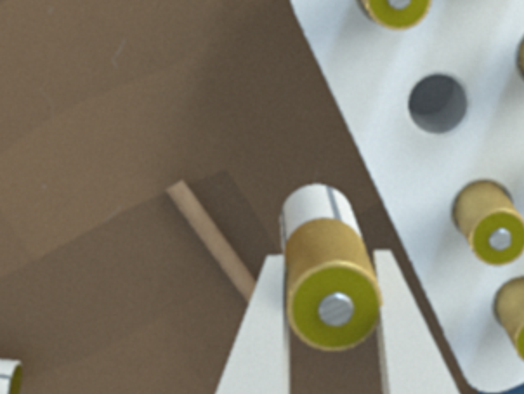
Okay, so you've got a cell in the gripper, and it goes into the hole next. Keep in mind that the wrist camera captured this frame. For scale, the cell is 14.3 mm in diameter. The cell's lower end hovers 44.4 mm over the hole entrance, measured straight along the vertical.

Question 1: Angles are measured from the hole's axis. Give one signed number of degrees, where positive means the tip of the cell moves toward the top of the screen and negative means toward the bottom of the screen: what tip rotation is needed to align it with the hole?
2
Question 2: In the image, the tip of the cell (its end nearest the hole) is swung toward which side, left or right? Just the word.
left
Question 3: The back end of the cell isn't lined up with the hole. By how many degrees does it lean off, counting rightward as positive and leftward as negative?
+3°
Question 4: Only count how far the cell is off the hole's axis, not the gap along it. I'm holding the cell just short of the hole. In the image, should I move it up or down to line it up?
up
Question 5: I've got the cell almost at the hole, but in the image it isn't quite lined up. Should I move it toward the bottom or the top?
top
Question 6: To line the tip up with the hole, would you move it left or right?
right
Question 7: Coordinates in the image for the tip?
(316, 219)
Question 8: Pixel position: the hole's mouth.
(438, 105)
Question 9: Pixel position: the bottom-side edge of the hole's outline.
(438, 134)
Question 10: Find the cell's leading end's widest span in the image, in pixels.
72
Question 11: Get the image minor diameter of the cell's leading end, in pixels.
68
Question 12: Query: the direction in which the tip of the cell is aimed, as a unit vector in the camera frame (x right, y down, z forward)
[-0.21, -0.32, 0.93]
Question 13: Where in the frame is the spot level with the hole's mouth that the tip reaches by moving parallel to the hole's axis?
(315, 165)
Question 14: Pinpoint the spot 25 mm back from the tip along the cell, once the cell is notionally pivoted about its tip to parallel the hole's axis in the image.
(317, 261)
